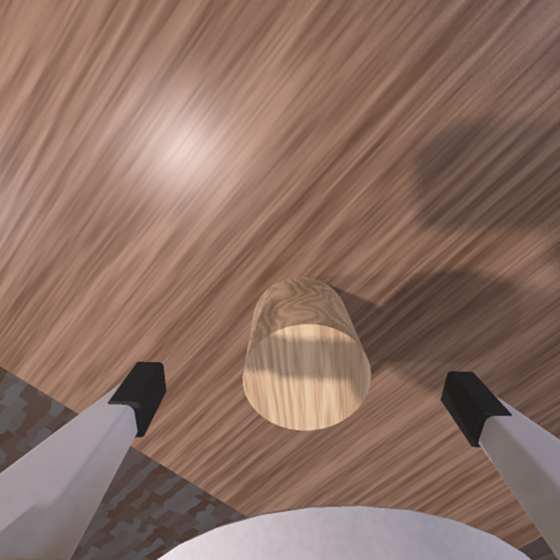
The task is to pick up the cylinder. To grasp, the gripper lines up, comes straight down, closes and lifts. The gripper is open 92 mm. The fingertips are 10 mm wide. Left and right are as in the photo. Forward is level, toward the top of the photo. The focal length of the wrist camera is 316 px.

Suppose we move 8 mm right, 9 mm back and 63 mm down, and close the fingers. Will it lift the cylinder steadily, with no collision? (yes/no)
no

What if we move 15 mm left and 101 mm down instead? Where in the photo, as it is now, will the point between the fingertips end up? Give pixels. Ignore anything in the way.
(270, 277)

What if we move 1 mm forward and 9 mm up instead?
(307, 398)

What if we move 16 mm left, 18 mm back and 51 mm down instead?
(265, 345)

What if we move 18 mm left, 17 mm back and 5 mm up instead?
(251, 433)

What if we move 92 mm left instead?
(27, 380)

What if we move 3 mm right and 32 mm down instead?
(306, 333)

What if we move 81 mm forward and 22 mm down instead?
(307, 116)
